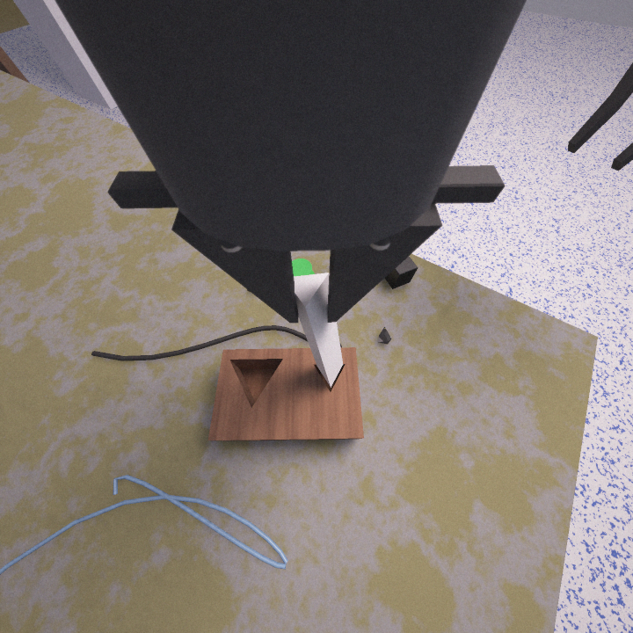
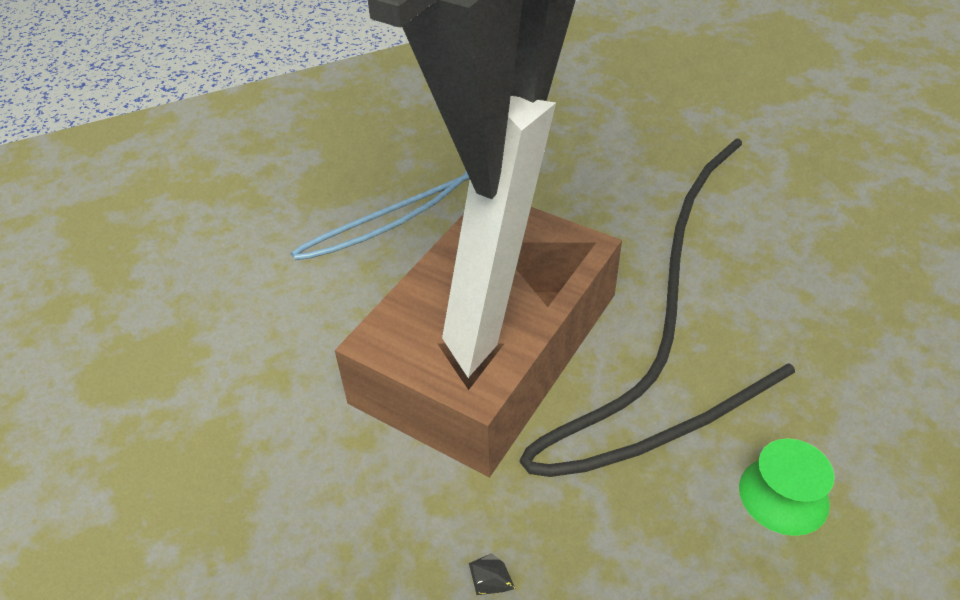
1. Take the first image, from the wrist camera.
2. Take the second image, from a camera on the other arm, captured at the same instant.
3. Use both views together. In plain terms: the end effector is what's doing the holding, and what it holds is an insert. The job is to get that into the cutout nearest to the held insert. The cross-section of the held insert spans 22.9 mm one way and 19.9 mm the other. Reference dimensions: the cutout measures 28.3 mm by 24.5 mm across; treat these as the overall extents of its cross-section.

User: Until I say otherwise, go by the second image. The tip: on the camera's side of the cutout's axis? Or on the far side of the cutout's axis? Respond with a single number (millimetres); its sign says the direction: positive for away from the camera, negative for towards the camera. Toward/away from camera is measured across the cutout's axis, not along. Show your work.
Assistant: The second image: tip at (469, 353), cutout at (470, 358)
The first image: tip at (330, 372), cutout at (329, 373)
Let g be the gap along the axis, d the offset away from the second image's camera, and s the offset to the right in the second image
s ≈ -0.2 mm
In the second image it looks 2.2 mm out along the axis: 0.64 g + 0.77 d = 2.2
In the first image it looks 1.0 mm out along the axis: 0.25 g - 0.69 d + 0.68 s = 1.0
Solving: g = 3.8 mm, d = -0.3 mm
So: -0.3
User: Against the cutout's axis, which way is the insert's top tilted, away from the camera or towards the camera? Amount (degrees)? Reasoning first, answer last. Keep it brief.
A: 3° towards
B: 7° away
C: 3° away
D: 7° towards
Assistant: Tip at (469, 353)
50 mm back along its center line: (488, 260)
If it were straight, that would be at (464, 264)
The difference has a component of 4.4 px away from the camera
At about 1.91 px/mm, that's 4.4 / 1.91 = 2.3 mm
Its top leans asin(2.3 / 50) = 3° that way, so its tip points towards the camera
So: C
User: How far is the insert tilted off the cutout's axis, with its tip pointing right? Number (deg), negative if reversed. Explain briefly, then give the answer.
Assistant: Tip at (469, 353)
50 mm back along its center line: (488, 260)
If it were straight, that would be at (464, 264)
The difference has a component of 24.9 px right
At about 2.76 px/mm, that's 24.9 / 2.76 = 9.0 mm
Its top leans asin(9.0 / 50) = 10° that way, so its tip points left
So: -10
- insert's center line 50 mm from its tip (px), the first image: (322, 345)
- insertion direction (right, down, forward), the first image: [0.01, 0.46, 0.89]
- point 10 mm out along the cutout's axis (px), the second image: (469, 342)
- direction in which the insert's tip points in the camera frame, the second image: [-0.15, 0.72, 0.68]
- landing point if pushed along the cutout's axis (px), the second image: (469, 359)
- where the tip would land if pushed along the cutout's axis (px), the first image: (330, 373)
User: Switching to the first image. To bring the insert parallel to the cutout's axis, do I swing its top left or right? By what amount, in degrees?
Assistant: right, 8°
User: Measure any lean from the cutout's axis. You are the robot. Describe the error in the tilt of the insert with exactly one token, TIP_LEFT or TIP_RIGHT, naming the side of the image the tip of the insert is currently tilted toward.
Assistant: TIP_RIGHT
